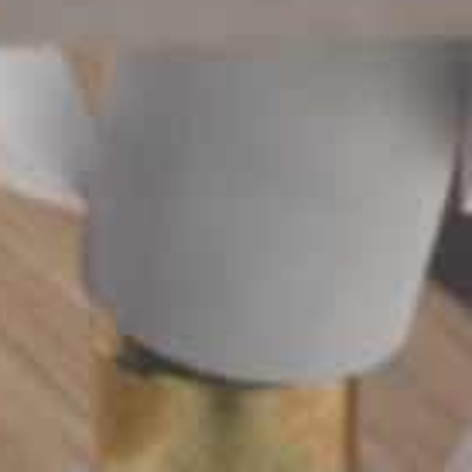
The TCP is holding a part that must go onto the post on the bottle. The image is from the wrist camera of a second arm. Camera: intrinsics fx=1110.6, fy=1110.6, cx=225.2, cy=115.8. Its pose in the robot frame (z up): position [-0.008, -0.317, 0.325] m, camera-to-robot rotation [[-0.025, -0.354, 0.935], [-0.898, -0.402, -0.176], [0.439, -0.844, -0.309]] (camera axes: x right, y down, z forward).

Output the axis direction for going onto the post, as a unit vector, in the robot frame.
[0.00, -0.44, -0.90]
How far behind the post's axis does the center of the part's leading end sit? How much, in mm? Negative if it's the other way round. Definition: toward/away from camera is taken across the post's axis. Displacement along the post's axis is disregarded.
-1.9
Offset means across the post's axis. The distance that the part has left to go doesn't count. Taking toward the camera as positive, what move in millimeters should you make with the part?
-1.9 mm
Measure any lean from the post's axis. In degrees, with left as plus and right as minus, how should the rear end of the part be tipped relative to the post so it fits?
+10°
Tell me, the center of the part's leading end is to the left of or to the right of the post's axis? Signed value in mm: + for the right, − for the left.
1.7
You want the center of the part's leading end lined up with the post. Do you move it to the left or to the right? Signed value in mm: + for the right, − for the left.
-1.7
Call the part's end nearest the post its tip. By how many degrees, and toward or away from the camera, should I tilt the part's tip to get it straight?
2 degrees, toward the camera.
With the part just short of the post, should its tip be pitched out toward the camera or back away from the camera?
Out toward the camera
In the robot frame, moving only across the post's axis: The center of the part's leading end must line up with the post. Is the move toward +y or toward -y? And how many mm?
+y, 1.5 mm
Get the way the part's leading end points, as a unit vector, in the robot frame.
[0.04, -0.27, -0.96]
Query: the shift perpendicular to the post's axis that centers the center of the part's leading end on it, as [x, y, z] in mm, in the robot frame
[1.9, 1.5, -0.7]
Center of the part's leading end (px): (244, 281)
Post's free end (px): (225, 307)
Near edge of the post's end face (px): (224, 383)
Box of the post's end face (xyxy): [93, 247, 357, 383]
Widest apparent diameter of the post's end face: 264 px
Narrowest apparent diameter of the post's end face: 136 px
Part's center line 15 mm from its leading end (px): (275, 136)
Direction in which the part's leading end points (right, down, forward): [-0.18, 0.91, 0.38]
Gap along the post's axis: 3.9 mm
